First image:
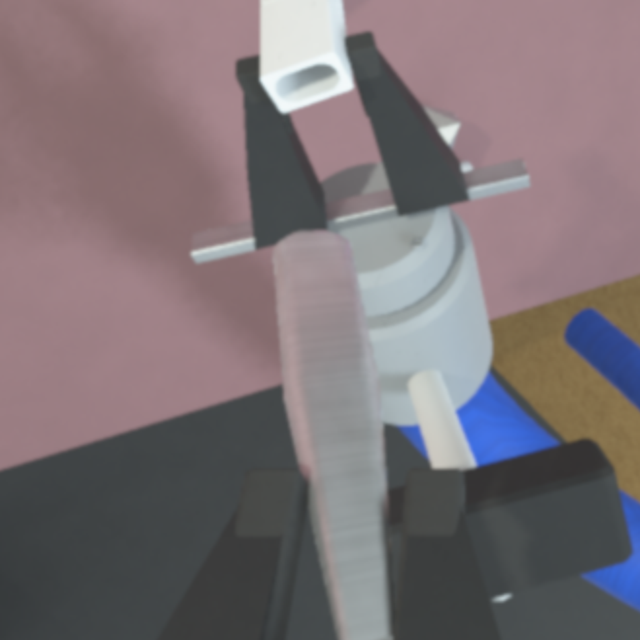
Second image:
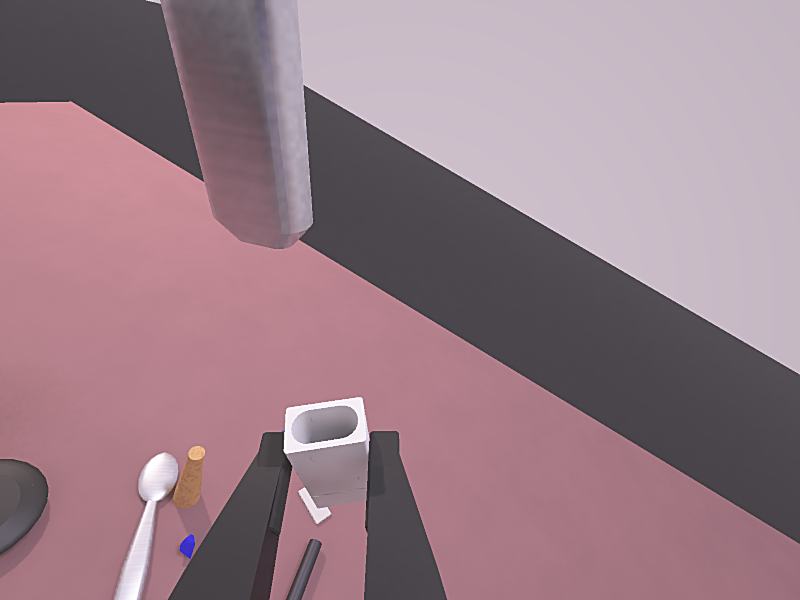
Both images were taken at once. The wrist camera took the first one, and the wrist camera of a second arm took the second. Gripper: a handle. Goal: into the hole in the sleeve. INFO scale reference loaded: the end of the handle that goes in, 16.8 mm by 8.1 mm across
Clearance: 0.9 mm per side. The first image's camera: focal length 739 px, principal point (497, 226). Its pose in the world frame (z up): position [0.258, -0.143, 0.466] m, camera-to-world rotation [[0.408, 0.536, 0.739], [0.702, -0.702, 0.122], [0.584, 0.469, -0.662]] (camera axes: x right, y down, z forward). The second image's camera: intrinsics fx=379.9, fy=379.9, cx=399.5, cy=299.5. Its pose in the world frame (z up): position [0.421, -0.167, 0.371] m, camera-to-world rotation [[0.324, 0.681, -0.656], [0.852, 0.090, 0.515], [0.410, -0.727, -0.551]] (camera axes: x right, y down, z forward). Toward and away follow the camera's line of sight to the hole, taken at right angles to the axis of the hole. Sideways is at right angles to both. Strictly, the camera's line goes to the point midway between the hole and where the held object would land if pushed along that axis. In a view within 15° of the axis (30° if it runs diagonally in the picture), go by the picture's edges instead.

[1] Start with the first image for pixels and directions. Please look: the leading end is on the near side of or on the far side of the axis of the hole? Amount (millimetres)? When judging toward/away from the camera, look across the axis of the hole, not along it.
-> 3 mm to the near side

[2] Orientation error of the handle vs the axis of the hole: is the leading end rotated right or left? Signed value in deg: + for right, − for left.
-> -2.9

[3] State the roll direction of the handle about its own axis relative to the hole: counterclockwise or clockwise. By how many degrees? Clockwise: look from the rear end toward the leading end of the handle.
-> 25.0 degrees clockwise

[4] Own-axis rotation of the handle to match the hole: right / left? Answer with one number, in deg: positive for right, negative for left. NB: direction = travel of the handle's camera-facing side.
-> -25.0

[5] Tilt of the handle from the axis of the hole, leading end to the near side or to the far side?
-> far side

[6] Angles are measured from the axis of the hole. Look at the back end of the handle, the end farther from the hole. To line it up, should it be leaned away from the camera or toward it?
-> Away

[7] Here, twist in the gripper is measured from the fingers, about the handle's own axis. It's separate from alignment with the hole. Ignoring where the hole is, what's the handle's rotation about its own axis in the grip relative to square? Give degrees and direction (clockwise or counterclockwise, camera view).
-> 8.1° clockwise

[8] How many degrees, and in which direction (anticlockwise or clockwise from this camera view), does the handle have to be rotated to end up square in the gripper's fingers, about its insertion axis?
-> 8.1°, anticlockwise
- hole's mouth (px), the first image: (307, 83)
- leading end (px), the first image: (311, 239)
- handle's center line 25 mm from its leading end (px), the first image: (322, 317)
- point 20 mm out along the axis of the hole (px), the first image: (310, 129)
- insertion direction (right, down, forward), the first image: [-0.21, -0.73, 0.65]
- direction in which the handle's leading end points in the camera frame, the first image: [-0.28, -0.60, 0.75]
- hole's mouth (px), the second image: (325, 423)
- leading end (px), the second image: (266, 238)
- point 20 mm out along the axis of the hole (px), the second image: (311, 386)
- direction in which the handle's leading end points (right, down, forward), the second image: [-0.07, 0.79, 0.61]
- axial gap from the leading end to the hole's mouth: 61 mm
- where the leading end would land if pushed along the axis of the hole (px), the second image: (324, 412)
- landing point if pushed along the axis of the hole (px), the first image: (301, 73)

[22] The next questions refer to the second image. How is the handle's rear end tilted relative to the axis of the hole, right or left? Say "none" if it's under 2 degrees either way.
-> right

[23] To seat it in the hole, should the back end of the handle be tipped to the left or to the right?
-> left
